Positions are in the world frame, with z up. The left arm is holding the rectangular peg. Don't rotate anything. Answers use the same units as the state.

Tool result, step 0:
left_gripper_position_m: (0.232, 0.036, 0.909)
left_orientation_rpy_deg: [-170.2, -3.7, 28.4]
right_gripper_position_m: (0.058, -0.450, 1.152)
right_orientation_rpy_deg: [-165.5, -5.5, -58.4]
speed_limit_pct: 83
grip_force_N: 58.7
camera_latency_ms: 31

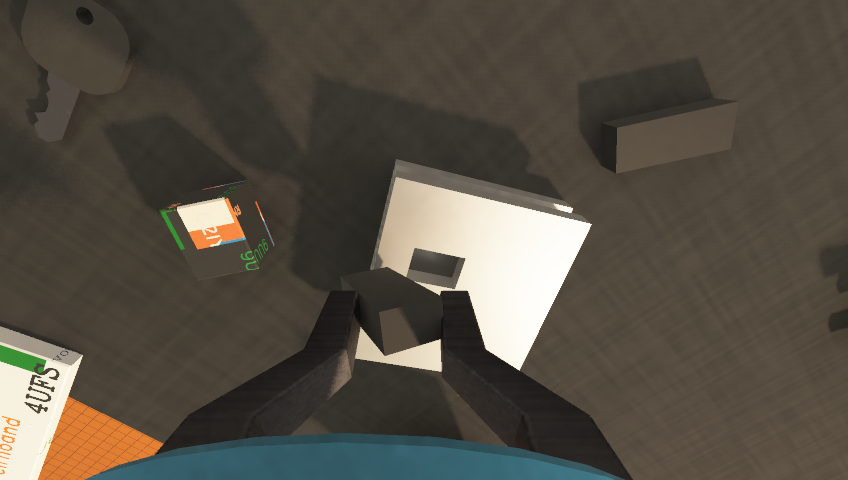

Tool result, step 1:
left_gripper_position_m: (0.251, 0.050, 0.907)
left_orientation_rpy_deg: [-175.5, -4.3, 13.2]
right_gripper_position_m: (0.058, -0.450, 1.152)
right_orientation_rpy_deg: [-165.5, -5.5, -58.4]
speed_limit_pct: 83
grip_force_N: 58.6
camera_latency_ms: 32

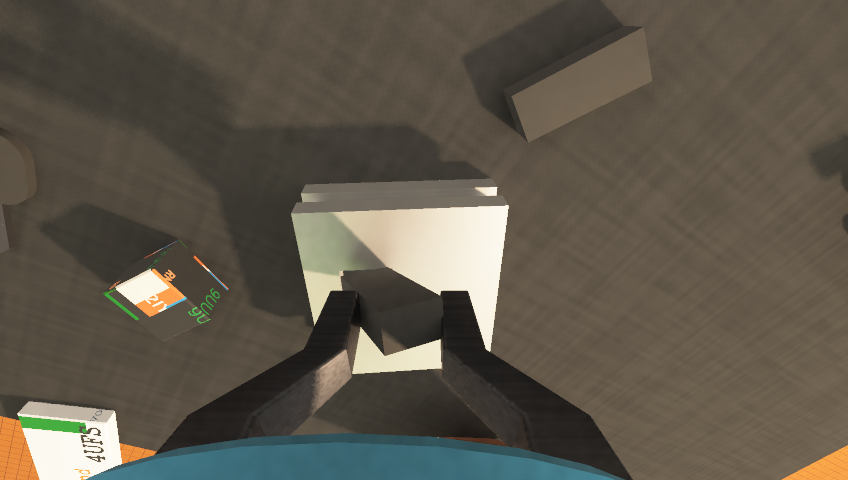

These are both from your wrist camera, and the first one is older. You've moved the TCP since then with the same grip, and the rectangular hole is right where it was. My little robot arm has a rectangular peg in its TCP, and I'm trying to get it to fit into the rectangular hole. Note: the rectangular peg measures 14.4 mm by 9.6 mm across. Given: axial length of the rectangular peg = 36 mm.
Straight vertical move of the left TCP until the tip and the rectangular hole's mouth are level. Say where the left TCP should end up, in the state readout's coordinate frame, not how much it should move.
(0.251, 0.050, 0.903)
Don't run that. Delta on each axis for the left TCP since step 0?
(0.019, 0.014, -0.002)
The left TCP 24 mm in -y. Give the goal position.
(0.251, 0.026, 0.907)
